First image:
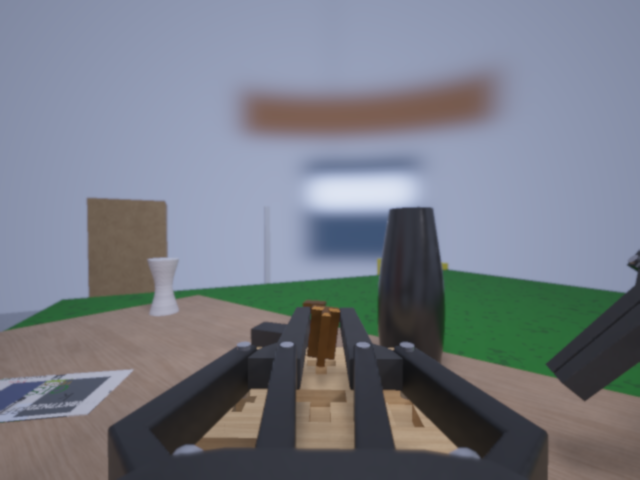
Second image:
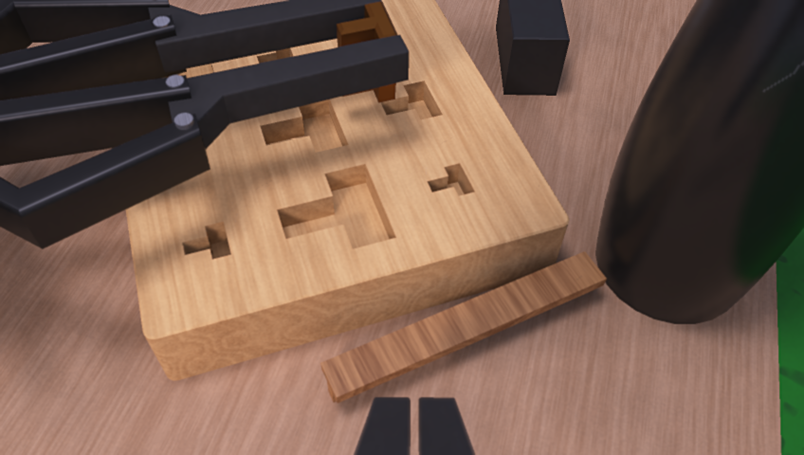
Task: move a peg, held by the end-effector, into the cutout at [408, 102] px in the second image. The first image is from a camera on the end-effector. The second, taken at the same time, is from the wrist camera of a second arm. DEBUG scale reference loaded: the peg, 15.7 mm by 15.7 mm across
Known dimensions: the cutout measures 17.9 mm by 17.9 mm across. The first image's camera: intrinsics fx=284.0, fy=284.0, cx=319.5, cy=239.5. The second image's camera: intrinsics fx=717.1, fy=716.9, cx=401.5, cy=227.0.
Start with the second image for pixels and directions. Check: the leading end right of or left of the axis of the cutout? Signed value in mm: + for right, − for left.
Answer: -15
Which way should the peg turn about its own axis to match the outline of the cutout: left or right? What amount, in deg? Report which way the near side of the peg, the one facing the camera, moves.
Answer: 0.0°
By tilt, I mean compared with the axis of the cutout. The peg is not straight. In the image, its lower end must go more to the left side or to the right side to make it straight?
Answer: right
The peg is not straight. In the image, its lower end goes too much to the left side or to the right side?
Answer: left
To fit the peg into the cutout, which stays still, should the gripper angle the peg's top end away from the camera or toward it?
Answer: Angle the top end 6.3 degrees away from the camera.
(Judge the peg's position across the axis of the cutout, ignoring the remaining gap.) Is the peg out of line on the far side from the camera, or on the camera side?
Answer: On the camera side, 5 mm.
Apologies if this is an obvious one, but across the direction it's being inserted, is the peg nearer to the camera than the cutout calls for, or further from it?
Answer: nearer
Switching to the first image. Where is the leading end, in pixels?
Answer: [320, 361]
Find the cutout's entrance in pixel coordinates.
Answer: [321, 366]
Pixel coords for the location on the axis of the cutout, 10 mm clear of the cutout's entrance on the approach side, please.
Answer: [321, 350]
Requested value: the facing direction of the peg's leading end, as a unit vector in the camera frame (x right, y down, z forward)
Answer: [-0.11, 0.99, 0.02]
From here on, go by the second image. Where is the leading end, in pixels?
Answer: [364, 88]
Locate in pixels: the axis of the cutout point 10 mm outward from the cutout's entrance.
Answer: [409, 80]
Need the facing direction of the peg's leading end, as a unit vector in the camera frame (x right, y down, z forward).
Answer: [-0.05, 0.52, 0.85]
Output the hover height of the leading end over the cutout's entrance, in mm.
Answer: 10 mm
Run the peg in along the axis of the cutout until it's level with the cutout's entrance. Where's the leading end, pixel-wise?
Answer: [364, 112]
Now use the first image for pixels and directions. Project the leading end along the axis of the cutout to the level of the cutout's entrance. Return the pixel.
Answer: [320, 380]
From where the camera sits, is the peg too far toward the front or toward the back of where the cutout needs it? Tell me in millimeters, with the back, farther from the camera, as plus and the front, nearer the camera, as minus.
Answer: -15 mm
